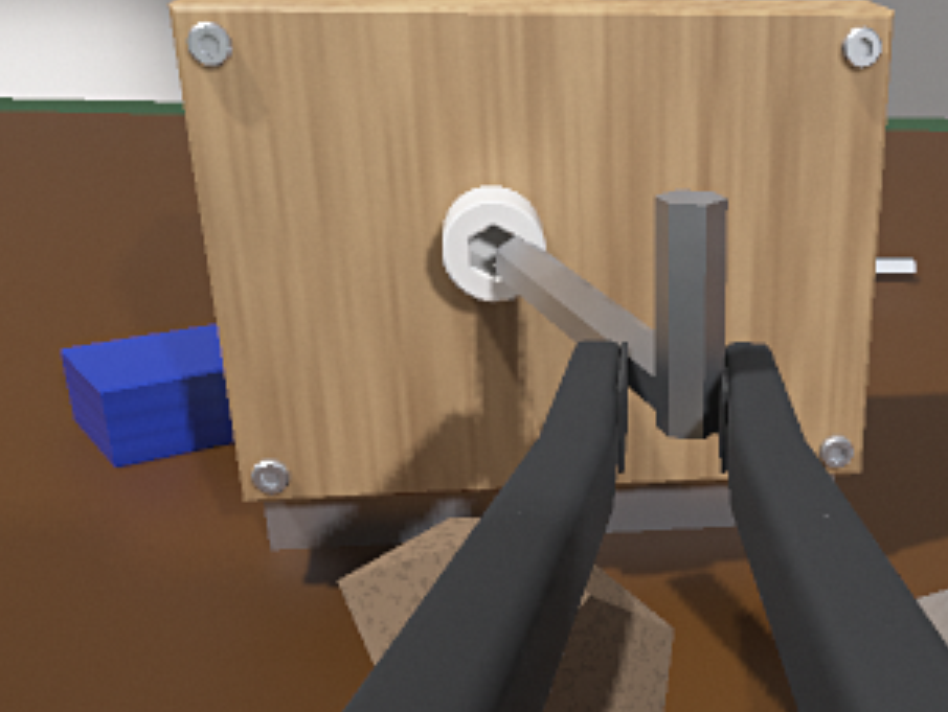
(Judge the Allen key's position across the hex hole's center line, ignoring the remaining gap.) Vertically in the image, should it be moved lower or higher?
Higher
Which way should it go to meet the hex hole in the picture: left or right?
Left
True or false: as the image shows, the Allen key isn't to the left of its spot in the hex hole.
True
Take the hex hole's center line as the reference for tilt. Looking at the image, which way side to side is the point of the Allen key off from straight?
Left
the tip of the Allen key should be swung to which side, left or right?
right
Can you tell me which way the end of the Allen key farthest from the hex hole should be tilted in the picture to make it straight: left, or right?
Left
